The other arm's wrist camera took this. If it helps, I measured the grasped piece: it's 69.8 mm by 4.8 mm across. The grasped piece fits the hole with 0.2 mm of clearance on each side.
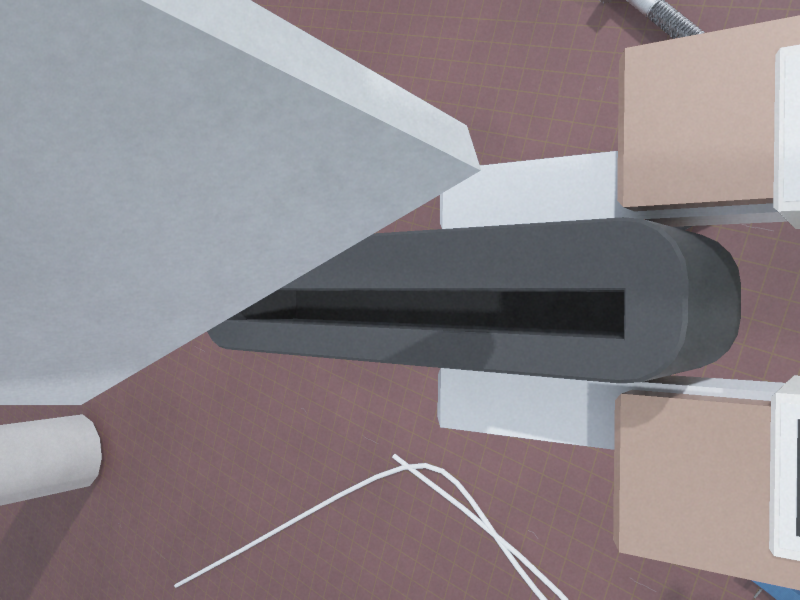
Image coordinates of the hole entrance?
[374, 308]
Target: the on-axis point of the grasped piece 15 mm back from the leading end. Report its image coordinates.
[115, 277]
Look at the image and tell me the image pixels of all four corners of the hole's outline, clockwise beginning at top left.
[217, 289], [623, 289], [623, 339], [217, 320]
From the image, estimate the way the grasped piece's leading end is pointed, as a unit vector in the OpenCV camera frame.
[0.61, 0.11, 0.78]
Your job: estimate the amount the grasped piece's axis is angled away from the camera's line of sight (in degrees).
51.5
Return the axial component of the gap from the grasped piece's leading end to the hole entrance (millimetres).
21.3
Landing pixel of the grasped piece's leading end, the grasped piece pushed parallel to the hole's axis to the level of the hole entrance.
[355, 297]
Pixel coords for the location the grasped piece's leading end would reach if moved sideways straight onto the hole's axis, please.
[252, 309]
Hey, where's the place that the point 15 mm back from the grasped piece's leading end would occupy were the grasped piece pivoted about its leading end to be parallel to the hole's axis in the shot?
[113, 294]
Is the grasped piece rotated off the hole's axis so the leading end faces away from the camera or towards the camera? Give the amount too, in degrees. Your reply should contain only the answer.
1.0° away
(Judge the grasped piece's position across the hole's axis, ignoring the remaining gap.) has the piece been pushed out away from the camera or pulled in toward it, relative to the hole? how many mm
pushed out away from the camera, 3.5 mm
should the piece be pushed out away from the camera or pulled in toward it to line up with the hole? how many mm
pulled in toward the camera, 3.5 mm
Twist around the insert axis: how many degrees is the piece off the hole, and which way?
23.2°, counterclockwise
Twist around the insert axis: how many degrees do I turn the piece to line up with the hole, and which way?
23.2°, clockwise
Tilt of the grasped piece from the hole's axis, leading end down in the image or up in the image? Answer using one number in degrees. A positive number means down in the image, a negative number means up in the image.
6.3
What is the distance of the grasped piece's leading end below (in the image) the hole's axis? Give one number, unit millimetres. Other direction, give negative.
-1.6
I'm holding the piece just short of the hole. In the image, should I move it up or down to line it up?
down
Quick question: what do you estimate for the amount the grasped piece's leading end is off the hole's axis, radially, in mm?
3.8
